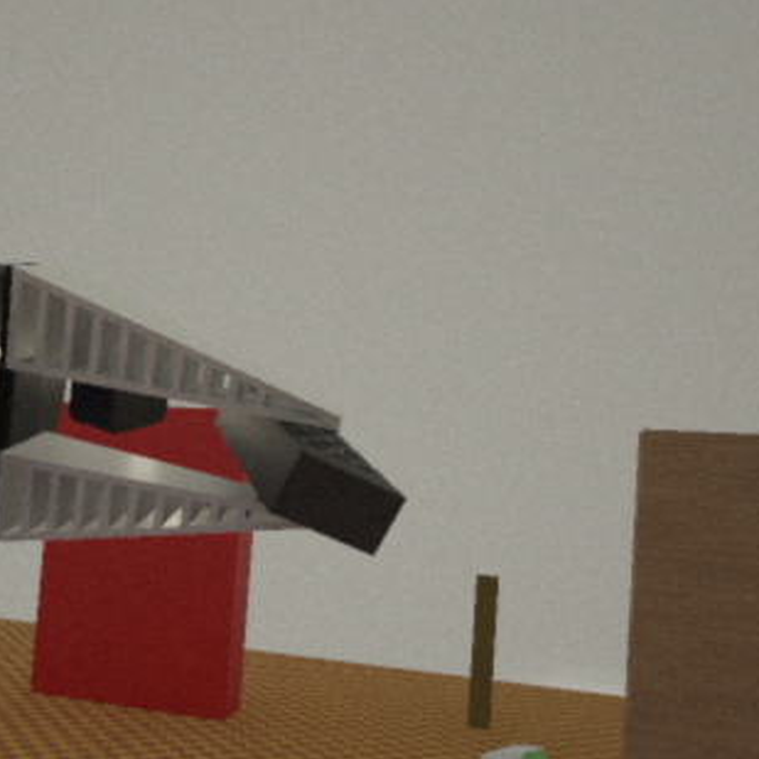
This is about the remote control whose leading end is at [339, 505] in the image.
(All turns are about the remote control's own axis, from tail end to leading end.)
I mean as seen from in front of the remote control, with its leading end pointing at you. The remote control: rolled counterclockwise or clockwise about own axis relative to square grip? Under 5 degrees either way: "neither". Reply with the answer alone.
clockwise

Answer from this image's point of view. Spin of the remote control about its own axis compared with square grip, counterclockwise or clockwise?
clockwise

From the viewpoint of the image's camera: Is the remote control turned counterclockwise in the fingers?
no
